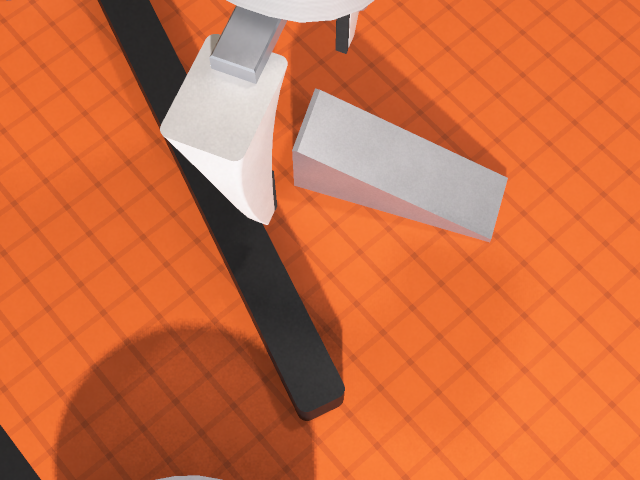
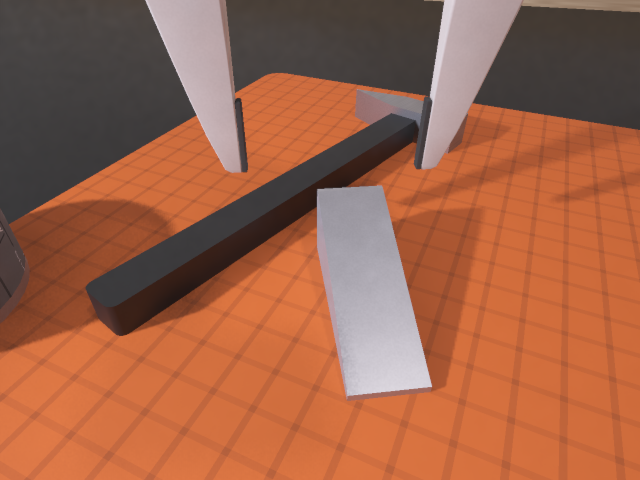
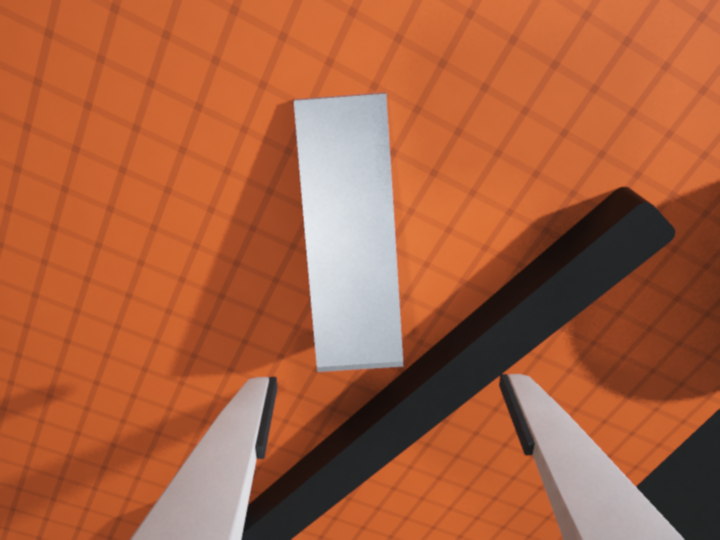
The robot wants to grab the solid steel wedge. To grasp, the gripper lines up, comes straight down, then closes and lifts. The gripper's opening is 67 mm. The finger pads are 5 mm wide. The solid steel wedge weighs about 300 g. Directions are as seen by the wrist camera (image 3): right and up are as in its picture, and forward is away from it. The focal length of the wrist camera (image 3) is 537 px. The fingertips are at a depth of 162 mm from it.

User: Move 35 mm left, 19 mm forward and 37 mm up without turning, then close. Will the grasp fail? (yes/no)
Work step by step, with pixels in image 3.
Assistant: Open fingertips: (181, 259) and (380, 257)
Their height above the table: 8 mm
Way in: a finger hits the solid steel wedge at (398, 281).
Answer: yes

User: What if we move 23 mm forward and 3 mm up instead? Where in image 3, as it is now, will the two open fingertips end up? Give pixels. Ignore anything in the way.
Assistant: (287, 358) and (481, 355)

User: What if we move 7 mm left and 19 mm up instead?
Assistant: (253, 319) and (475, 317)

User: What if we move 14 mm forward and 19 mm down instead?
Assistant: (283, 429) and (488, 426)

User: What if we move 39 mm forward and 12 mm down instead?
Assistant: (293, 392) and (472, 390)

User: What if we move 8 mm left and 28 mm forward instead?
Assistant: (265, 364) and (454, 362)

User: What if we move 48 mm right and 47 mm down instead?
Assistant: (437, 538) and (658, 535)
